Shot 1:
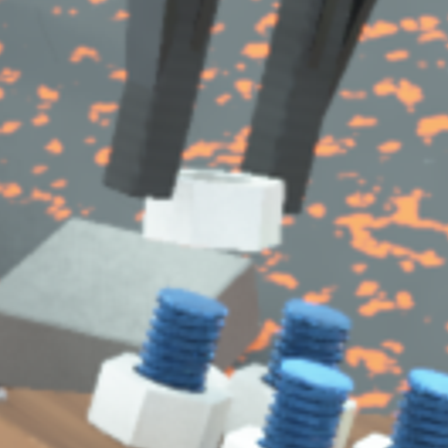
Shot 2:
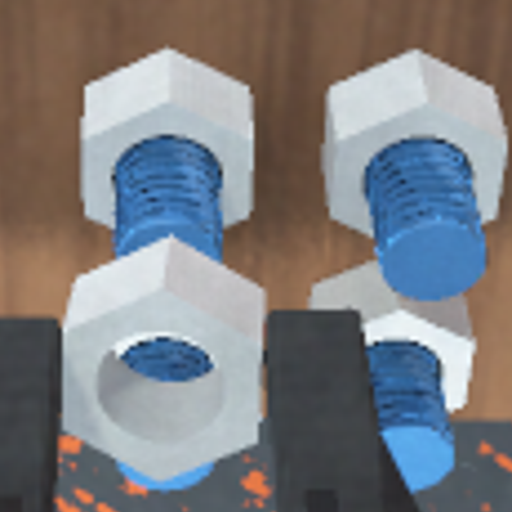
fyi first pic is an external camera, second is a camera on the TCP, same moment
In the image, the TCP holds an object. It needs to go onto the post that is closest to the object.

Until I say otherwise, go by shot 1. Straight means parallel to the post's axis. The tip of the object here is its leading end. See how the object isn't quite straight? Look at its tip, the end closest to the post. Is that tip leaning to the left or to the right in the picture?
Right

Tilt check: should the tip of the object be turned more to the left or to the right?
left

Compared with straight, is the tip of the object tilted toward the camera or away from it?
The tip is tilted 5° toward the camera.

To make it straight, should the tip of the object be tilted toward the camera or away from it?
The tip should be tilted 5° away from the camera.
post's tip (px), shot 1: [193, 299]
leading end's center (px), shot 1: [211, 241]
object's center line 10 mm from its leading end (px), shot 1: [216, 179]
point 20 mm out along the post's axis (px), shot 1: [229, 182]
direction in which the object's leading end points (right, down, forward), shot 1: [-0.09, 0.97, 0.24]
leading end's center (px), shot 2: [169, 330]
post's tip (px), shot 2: [168, 262]
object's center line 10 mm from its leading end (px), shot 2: [160, 386]
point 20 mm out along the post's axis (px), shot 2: [171, 404]
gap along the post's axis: 10 mm
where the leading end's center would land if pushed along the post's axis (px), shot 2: [168, 262]
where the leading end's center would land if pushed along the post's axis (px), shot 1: [193, 300]

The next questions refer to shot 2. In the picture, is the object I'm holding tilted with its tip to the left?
No

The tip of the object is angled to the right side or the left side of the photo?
It is angled to the right side.
